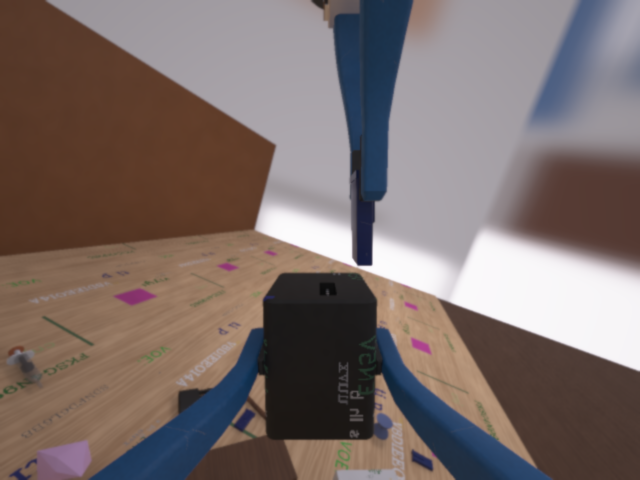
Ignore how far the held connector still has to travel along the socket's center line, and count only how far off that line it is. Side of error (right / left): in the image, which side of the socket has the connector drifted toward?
Right
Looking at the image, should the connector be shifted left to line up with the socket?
Yes
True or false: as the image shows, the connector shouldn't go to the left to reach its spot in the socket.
False
